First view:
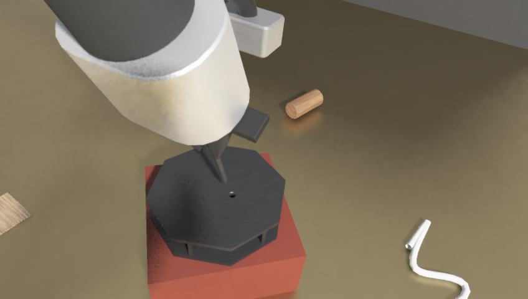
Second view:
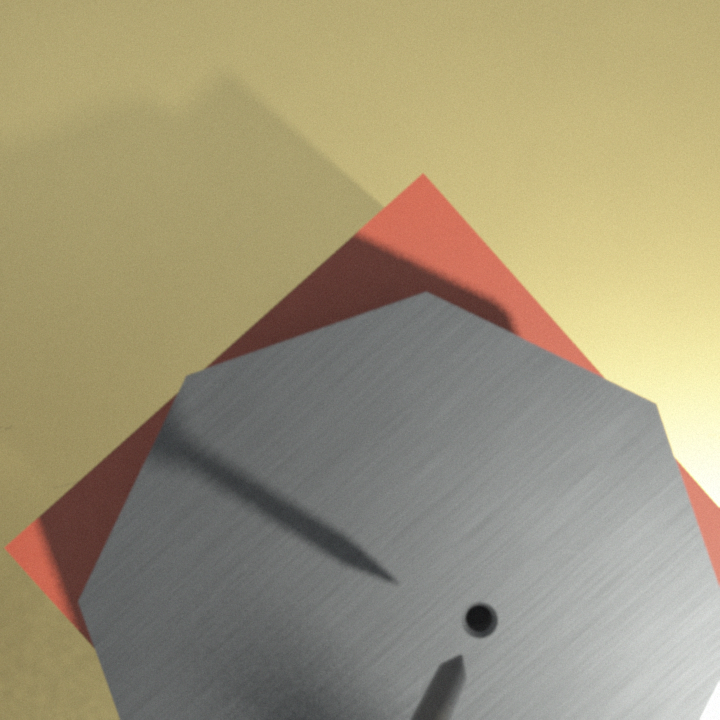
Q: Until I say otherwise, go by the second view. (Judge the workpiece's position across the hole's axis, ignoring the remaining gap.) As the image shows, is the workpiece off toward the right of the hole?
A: No

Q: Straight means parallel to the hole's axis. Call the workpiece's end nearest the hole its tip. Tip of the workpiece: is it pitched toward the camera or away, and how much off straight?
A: Away, 9°

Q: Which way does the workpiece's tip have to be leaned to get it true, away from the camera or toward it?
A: Toward

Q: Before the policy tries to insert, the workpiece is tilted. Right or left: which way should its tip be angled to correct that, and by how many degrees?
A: Left, 19 degrees

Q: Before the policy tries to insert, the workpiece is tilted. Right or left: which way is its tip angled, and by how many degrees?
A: Right, 19 degrees

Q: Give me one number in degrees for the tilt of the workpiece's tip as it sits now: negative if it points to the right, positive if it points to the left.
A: -19°
